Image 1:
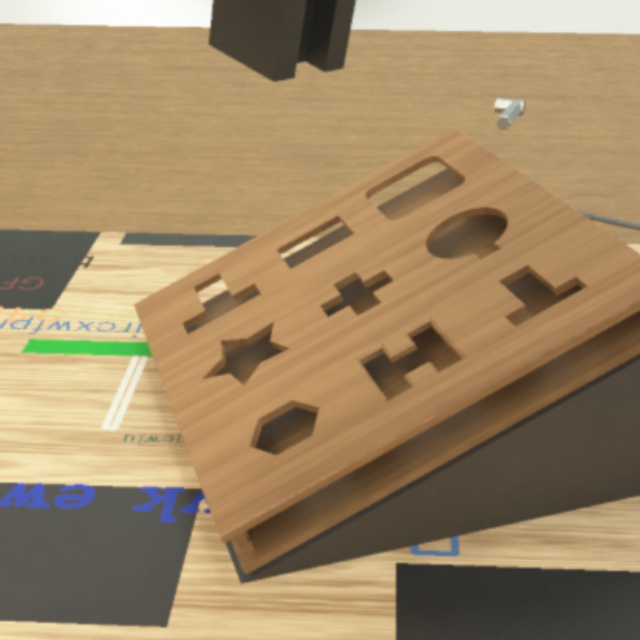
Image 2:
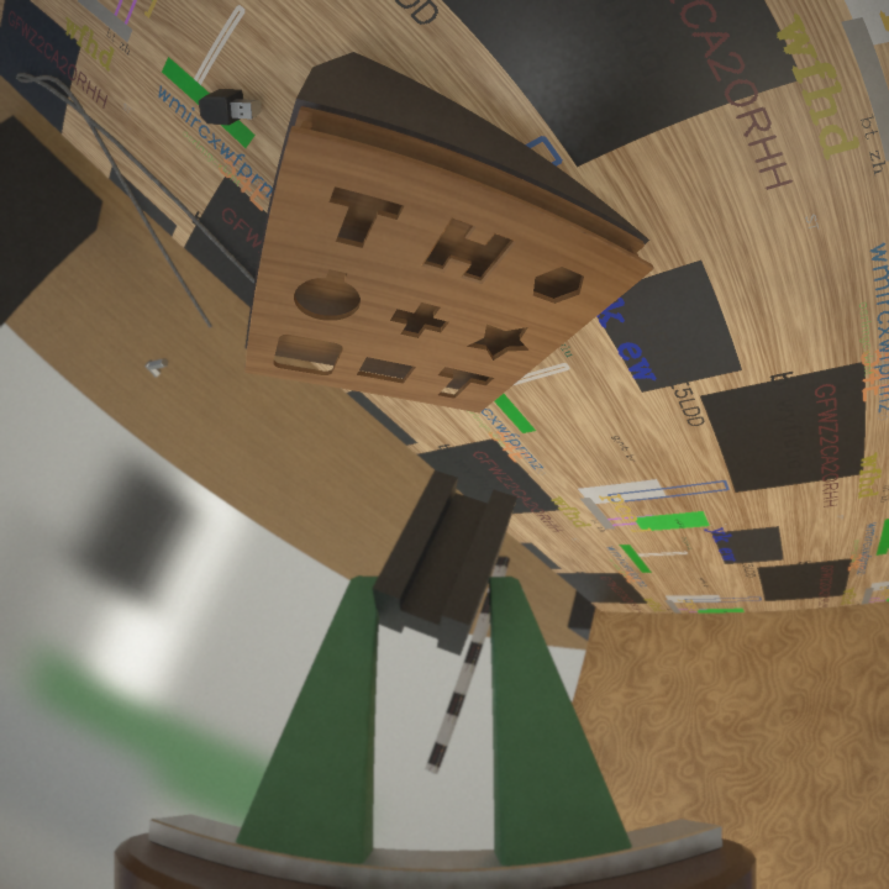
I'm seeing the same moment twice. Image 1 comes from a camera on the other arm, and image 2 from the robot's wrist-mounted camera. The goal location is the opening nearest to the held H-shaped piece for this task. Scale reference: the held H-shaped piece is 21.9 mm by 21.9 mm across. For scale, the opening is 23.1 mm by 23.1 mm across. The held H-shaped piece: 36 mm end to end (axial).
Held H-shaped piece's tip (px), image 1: [276, 56]
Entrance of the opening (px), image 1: [408, 357]
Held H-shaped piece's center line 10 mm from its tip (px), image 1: [282, 11]
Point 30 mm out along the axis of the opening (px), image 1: [370, 270]
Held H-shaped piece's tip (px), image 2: [470, 508]
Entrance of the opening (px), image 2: [468, 253]
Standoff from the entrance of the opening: 86.7 mm
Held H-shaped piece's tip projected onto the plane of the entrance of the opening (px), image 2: [455, 266]
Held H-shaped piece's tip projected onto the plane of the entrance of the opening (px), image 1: [401, 343]
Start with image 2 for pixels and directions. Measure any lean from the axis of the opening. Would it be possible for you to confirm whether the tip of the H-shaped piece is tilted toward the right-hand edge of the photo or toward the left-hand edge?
It is tilted toward the right-hand edge.
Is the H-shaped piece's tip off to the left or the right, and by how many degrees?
The right, 21°
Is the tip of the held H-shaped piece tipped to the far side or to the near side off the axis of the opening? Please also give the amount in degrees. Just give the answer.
Far side, 25 degrees
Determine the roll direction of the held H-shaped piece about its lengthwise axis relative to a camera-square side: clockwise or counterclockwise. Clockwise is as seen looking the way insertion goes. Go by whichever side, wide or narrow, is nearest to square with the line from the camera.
Counterclockwise
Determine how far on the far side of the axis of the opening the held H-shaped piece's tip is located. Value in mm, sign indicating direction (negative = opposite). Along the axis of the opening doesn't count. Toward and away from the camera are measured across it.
6.0
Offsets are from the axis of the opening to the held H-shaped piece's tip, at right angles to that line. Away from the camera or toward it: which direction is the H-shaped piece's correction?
Toward the camera.
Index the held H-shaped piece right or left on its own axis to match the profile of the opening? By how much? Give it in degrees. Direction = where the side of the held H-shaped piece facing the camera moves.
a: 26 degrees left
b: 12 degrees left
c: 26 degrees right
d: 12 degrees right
c
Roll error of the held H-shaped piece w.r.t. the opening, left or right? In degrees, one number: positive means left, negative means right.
26
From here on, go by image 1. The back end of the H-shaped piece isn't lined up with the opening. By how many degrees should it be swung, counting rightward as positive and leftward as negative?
-31°
